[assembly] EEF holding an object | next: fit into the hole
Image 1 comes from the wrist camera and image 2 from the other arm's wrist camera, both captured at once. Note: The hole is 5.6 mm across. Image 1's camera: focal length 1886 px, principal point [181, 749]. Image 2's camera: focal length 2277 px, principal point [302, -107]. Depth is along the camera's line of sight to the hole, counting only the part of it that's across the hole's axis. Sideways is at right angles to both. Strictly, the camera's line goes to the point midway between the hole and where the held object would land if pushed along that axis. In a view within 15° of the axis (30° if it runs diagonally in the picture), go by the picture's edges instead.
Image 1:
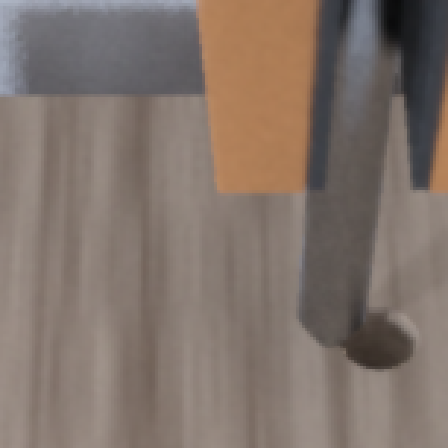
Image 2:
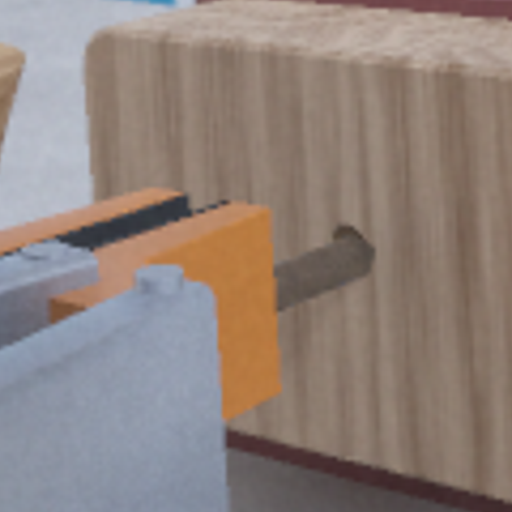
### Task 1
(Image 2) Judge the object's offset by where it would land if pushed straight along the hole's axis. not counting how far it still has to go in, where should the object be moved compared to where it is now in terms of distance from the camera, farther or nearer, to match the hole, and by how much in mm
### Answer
farther, 3.6 mm
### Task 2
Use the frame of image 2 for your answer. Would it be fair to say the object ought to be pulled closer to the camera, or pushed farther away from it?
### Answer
pushed
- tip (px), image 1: [328, 340]
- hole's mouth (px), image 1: [378, 338]
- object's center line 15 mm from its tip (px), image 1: [343, 188]
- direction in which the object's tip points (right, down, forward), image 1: [0.00, 0.50, 0.87]
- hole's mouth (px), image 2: [347, 249]
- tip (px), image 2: [371, 250]
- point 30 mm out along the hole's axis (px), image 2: [171, 317]
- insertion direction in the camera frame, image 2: [0.65, -0.13, 0.75]
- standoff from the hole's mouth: 0.1 mm
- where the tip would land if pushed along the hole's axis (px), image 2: [372, 250]
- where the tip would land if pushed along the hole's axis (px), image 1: [328, 342]
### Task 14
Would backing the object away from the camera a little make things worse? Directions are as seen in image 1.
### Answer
No
